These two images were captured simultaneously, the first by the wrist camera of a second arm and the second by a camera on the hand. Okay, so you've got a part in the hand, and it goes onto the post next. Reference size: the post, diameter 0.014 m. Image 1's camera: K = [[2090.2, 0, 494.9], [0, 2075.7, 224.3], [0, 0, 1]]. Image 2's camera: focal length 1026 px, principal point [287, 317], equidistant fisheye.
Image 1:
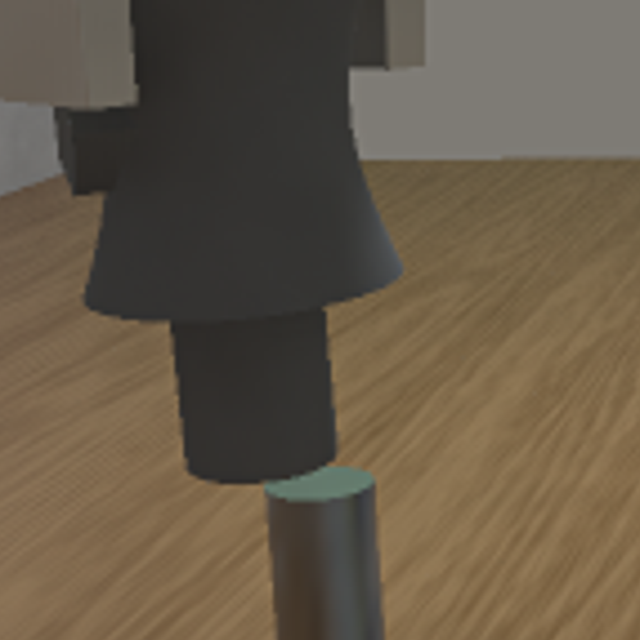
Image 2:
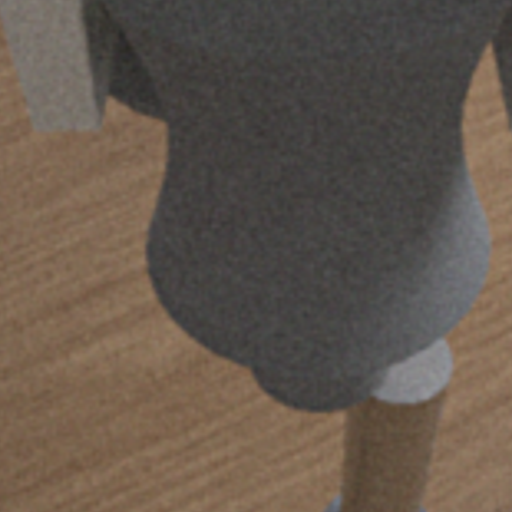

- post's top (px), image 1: [319, 482]
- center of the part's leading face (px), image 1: [262, 460]
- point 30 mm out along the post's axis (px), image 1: [303, 252]
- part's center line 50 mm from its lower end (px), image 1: [221, 54]
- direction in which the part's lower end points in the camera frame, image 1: [0.07, 0.98, 0.20]
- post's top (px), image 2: [401, 359]
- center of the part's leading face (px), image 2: [320, 352]
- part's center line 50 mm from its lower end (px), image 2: [312, 33]
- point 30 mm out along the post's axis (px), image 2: [421, 206]
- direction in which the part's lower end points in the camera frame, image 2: [0.04, 0.61, 0.80]
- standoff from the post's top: 6 mm
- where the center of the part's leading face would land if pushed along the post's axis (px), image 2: [319, 380]
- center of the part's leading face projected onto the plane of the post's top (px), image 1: [266, 510]

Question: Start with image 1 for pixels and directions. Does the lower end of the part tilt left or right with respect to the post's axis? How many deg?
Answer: right, 1°

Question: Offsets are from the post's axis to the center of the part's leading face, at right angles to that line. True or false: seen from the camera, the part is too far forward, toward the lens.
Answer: True

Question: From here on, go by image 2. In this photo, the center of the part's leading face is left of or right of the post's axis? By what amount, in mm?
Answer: left, 11 mm
